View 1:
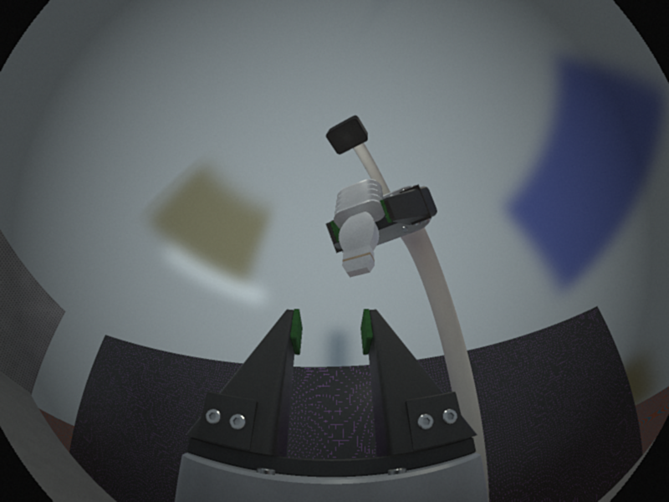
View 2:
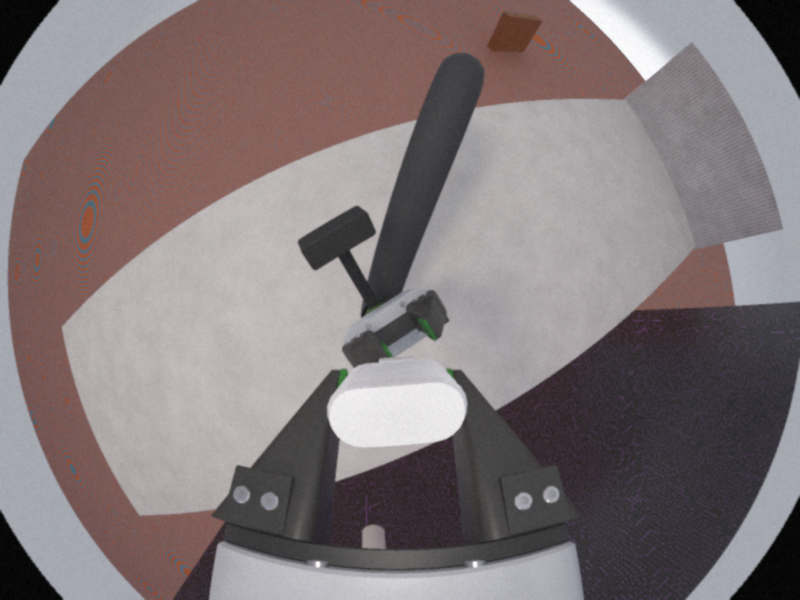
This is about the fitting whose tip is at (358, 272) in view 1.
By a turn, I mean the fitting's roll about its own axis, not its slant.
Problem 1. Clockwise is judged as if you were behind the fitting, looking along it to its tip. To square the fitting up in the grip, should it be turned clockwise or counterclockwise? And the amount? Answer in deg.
5.1° clockwise

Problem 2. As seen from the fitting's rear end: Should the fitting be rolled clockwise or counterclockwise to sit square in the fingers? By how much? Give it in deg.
5.1° clockwise
